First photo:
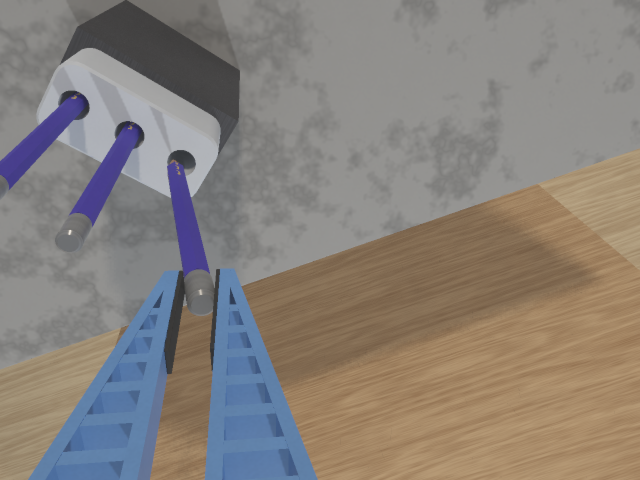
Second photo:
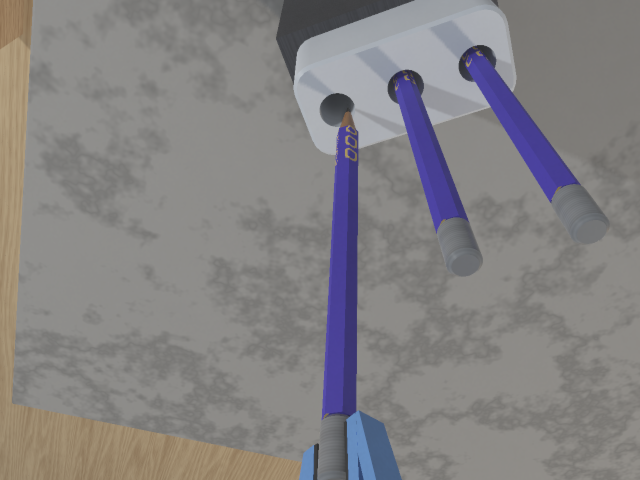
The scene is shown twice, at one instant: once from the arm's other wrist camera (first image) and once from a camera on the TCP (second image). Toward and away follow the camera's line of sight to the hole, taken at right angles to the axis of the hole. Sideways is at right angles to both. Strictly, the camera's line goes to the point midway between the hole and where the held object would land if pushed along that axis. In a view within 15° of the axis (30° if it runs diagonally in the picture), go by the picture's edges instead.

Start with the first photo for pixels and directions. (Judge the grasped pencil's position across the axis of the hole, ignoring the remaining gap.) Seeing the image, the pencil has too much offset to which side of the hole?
The left
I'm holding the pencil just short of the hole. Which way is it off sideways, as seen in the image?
Left.
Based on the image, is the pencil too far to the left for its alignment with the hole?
Yes
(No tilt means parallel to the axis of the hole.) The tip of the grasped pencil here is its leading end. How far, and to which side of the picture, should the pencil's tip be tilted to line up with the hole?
8° to the right
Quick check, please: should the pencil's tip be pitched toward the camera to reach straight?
Yes
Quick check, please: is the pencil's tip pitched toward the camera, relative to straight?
No
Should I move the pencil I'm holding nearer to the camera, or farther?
I should move it farther.
